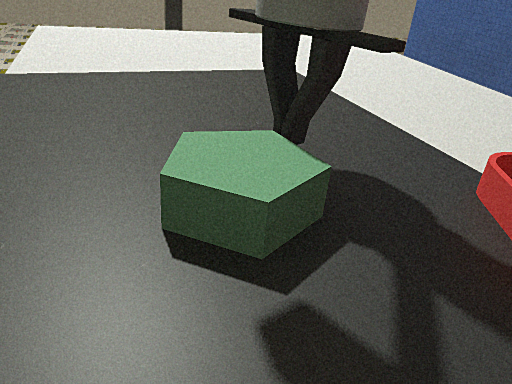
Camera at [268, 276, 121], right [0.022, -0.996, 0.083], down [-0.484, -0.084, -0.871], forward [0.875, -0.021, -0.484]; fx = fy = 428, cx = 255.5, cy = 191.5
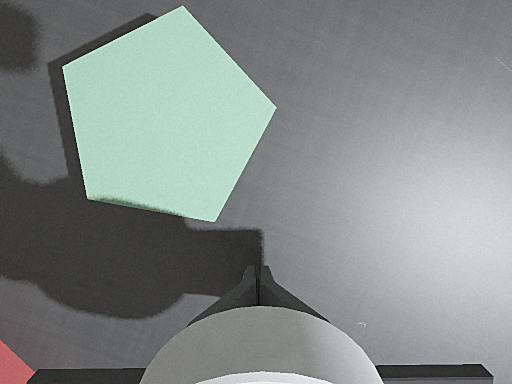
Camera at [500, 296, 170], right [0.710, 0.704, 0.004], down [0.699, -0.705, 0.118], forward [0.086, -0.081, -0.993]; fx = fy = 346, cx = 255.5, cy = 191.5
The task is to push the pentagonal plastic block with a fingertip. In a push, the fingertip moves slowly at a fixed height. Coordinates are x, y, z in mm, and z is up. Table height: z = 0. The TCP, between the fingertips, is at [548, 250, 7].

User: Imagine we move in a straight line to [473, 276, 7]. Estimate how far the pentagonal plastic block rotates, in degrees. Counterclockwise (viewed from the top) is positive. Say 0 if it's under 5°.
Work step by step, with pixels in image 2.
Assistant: The push goes from [257, 287] to [182, 140].
In image 2, it goes mostly up.
The center of mass is at [173, 125]. Projected to the push's height, it's at [177, 126].
The push's line passes through the center of mass.
Pushing up, through the center of mass, slides it with almost no turn.
Answer: 0
